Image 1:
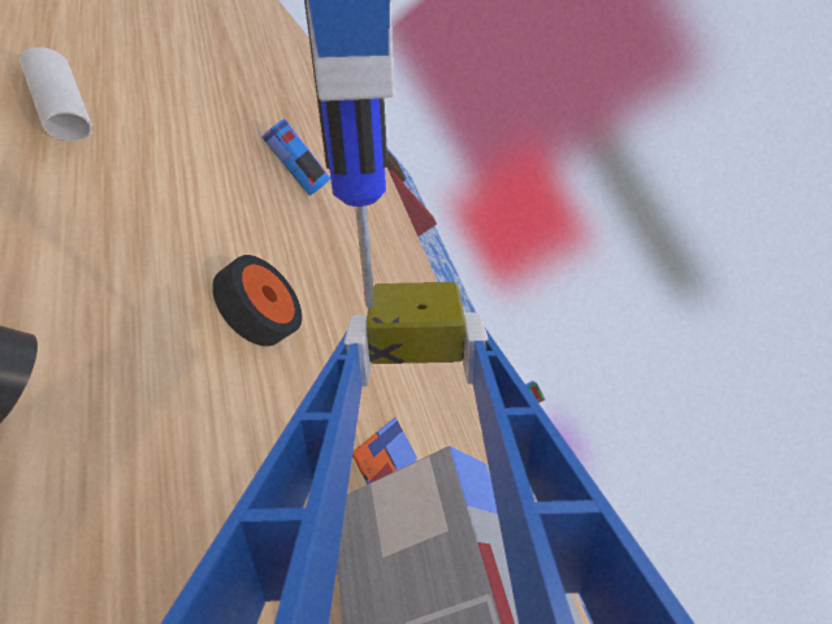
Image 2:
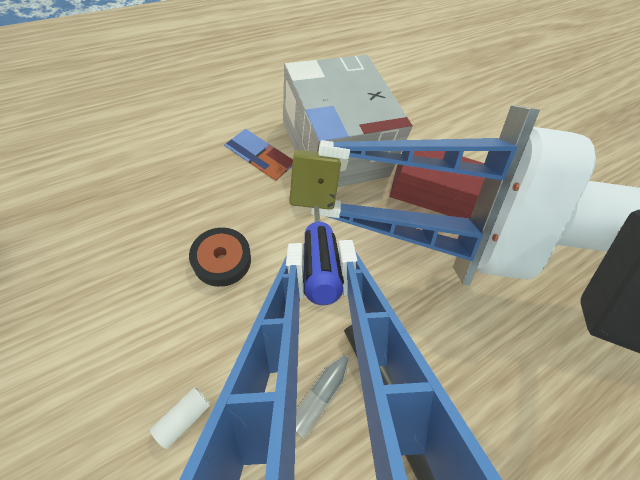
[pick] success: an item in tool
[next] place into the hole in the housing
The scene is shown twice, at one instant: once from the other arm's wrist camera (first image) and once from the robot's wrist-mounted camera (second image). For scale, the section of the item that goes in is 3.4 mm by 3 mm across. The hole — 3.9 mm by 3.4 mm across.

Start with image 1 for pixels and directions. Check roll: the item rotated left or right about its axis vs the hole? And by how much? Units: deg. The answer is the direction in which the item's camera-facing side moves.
Hard to tell from this view: probably between 39° left and 3° right. A closer look or another angle would help.

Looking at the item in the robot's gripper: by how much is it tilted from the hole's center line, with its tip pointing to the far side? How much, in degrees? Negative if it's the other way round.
1

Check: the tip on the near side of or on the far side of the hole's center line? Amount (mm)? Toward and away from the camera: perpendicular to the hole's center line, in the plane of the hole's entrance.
1.7 mm to the far side
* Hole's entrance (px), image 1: (421, 306)
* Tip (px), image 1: (370, 306)
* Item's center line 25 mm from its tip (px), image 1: (363, 238)
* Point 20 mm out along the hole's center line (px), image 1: (420, 252)
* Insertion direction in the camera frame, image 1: [0.02, 0.84, 0.54]
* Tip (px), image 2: (316, 207)
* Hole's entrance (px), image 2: (320, 181)
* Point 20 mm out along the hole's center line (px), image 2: (321, 191)
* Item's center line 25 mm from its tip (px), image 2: (317, 223)
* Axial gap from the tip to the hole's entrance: 0.2 mm
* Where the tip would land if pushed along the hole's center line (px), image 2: (316, 207)
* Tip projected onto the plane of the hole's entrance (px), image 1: (370, 306)
